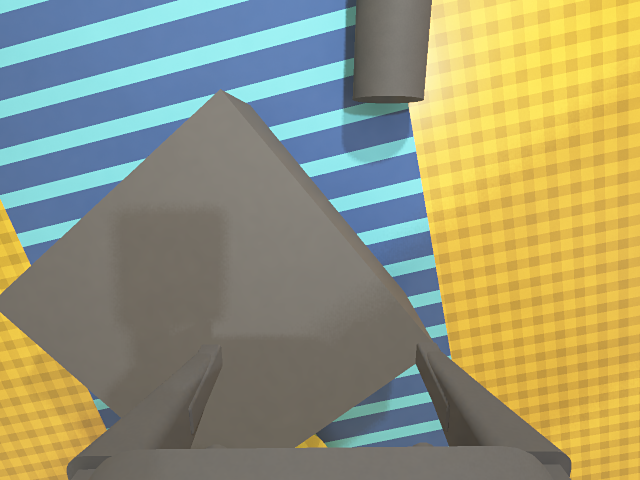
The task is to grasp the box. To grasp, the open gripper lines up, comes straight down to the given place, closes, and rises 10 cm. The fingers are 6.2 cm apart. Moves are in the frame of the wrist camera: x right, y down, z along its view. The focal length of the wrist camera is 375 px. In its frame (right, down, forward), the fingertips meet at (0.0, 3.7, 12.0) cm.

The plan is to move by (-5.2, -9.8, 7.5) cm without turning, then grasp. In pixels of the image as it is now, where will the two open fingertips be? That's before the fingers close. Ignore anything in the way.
(159, 122) and (278, 121)

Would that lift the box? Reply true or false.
false

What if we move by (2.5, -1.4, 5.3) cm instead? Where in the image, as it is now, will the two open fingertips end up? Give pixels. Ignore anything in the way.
(305, 288) and (439, 287)

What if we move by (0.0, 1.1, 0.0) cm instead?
(222, 390) and (415, 388)

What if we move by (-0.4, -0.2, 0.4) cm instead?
(213, 346) and (400, 345)

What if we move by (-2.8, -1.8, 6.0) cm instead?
(197, 279) and (326, 278)

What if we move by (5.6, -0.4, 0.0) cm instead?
(395, 342) and (588, 340)

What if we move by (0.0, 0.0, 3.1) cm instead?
(242, 331) and (396, 330)
